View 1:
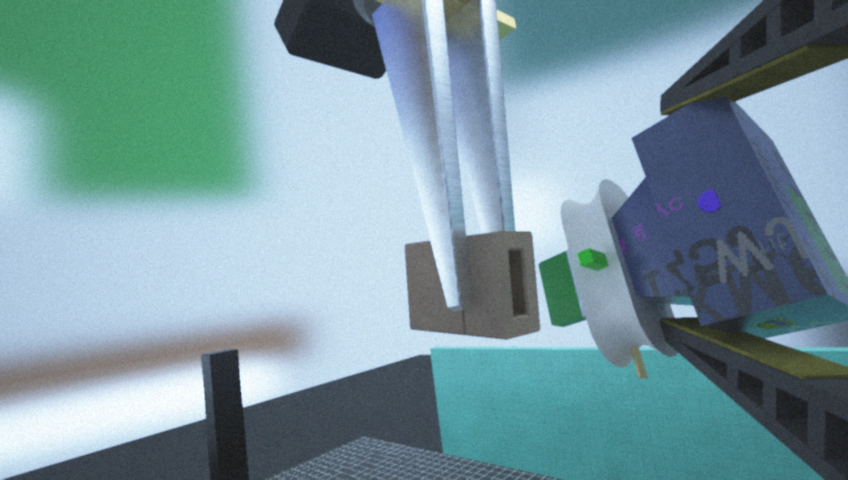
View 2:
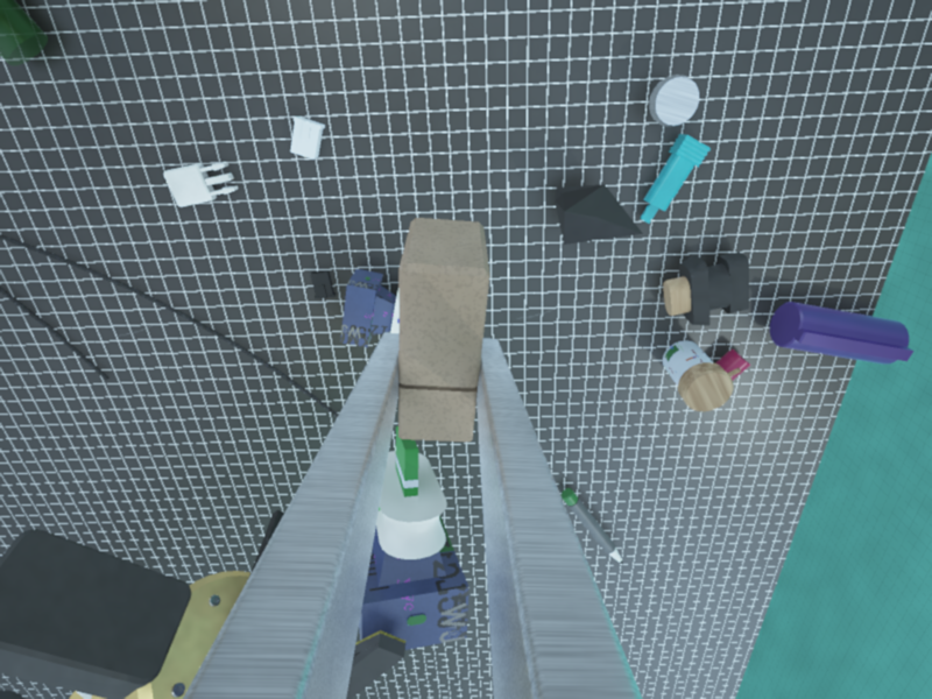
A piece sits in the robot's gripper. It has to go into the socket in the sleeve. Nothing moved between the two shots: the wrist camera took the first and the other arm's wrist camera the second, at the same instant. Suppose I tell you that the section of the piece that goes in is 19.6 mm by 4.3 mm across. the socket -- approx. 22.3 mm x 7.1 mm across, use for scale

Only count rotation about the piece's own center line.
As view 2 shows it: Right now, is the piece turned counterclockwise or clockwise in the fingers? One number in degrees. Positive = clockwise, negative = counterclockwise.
-16
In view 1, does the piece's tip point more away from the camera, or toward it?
Away
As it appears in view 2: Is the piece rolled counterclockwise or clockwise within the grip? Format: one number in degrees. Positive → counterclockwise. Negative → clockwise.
16
